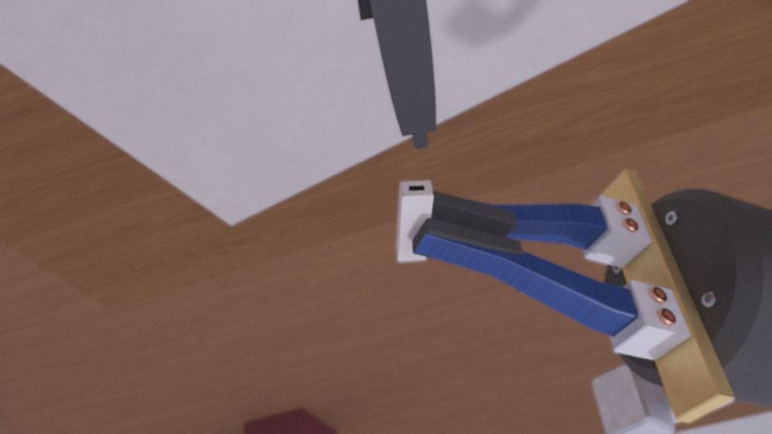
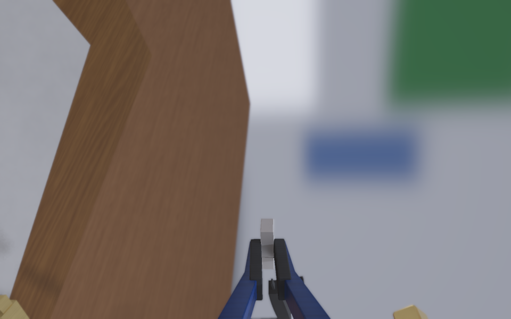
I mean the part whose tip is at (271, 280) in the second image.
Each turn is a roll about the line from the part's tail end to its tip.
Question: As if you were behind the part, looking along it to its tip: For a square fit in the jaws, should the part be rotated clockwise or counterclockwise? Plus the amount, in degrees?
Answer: 5° clockwise
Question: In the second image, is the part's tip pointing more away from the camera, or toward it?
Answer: toward
